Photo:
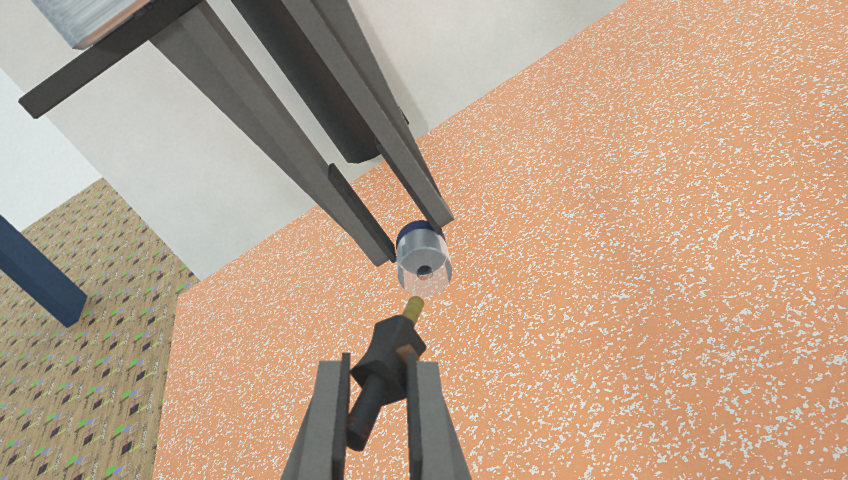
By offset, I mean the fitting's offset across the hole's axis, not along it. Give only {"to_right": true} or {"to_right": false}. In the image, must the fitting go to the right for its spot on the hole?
{"to_right": true}

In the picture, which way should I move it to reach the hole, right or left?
right

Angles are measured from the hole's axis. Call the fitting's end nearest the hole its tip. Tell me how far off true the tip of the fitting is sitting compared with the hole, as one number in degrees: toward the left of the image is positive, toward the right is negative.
-19°

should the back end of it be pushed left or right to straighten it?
right

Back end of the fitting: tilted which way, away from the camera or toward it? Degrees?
Away from the camera, 10°
